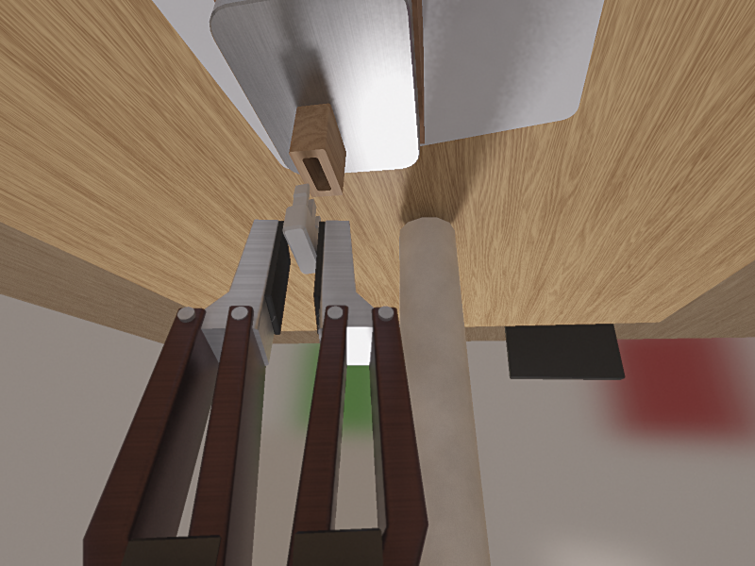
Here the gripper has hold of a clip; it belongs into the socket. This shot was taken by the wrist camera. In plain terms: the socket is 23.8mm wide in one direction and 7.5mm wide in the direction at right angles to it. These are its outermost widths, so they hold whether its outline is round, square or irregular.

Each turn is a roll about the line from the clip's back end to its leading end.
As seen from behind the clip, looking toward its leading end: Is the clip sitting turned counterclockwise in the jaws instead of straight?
yes

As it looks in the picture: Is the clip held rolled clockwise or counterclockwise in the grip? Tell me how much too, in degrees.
counterclockwise, 12°
